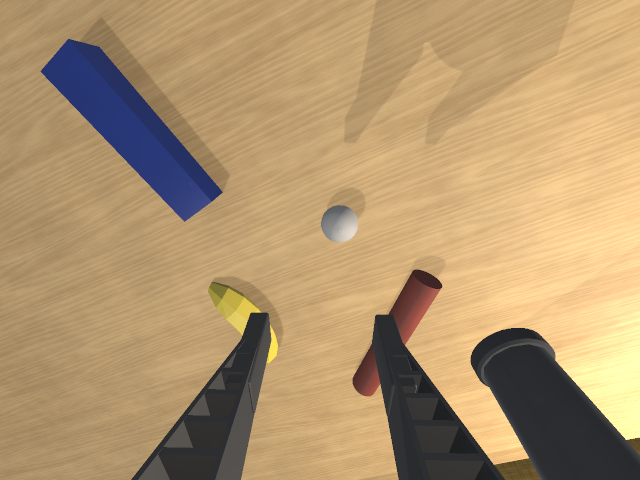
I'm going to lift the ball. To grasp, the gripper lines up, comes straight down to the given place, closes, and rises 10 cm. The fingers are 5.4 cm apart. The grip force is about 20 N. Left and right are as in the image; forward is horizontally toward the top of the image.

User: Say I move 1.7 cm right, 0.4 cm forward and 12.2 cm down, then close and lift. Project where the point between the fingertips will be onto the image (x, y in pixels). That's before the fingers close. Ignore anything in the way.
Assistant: (341, 227)

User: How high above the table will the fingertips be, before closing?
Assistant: 2.0 cm

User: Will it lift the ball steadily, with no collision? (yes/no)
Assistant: yes

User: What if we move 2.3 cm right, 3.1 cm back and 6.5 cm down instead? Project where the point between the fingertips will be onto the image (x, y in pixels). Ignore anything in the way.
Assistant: (351, 297)

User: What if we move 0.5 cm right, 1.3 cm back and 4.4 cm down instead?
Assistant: (328, 295)

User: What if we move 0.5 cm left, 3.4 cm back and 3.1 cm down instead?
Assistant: (314, 332)

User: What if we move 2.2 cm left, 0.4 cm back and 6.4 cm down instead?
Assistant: (293, 269)
